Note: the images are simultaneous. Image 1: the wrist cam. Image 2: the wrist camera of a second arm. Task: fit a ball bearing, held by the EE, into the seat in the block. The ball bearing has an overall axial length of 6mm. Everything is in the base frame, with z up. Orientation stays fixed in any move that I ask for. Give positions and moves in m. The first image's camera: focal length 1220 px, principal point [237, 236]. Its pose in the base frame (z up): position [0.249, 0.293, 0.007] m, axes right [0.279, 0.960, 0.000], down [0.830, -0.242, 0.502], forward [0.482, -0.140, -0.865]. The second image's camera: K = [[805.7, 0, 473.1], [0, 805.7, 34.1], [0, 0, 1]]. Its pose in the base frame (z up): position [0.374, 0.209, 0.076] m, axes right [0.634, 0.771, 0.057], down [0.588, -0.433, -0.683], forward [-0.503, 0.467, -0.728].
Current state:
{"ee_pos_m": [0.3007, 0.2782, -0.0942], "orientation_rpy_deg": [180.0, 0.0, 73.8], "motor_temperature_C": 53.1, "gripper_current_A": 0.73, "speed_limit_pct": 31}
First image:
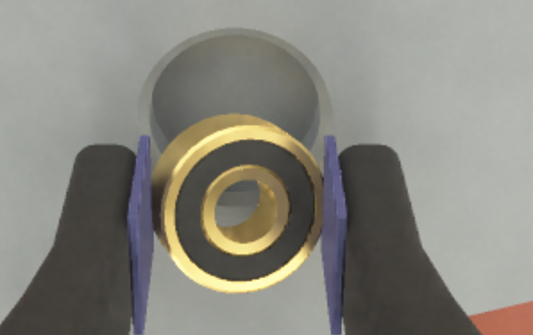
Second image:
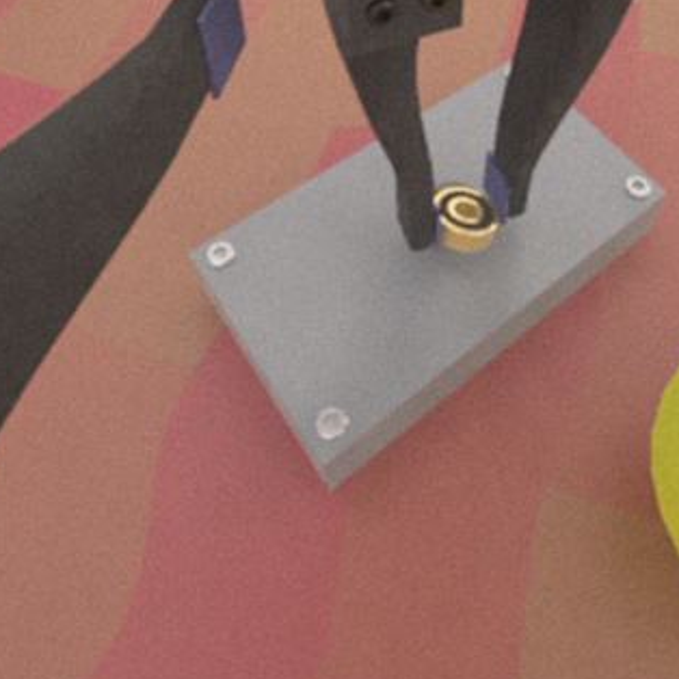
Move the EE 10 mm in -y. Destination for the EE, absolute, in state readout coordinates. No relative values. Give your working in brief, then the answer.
Now at [0.3007, 0.2782, -0.0942]
Move by [0.0000, -0.0100, 0.0000]
x: 0.3007 + 0.0000 = 0.3007
y: 0.2782 - 0.0100 = 0.2682
z: -0.0942 + 0.0000 = -0.0942
So: [0.3007, 0.2682, -0.0942]
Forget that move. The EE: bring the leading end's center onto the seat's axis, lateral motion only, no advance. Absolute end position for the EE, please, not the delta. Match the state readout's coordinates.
[0.2950, 0.2804, -0.0942]
